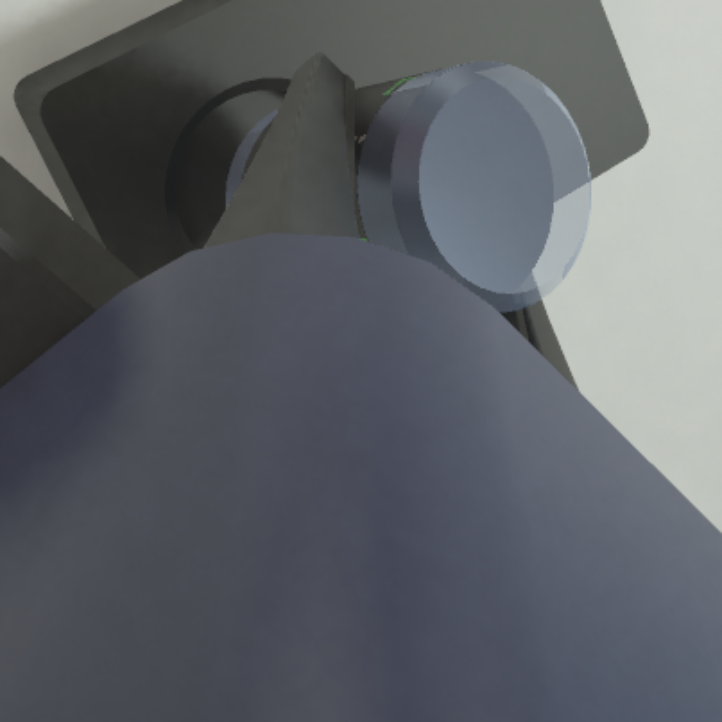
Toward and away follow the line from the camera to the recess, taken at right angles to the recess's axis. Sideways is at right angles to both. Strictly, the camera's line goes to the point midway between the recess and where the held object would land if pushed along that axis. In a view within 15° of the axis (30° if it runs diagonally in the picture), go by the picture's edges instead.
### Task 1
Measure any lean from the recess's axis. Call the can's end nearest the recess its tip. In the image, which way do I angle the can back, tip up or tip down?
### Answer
Tip up

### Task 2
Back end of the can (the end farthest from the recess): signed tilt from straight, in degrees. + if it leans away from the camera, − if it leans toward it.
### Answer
4.0°

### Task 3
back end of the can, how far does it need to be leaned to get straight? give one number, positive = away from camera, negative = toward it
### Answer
-4.0°
